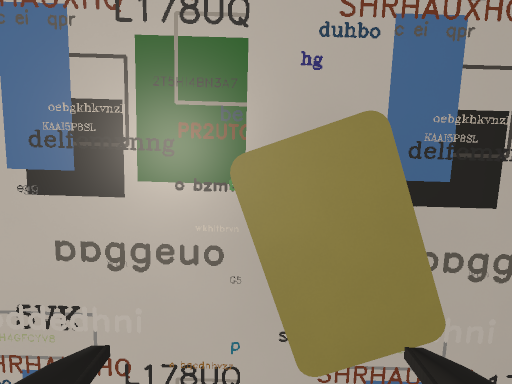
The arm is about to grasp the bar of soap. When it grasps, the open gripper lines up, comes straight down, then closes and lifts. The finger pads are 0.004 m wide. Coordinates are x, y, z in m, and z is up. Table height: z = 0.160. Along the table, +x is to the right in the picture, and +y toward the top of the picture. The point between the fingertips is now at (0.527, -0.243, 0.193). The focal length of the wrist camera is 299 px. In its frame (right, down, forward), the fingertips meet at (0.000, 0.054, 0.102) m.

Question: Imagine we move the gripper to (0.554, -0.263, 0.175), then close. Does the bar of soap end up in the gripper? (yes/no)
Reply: no

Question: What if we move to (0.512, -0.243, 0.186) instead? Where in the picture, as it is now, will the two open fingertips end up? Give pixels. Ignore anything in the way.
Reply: (82, 336) and (354, 338)
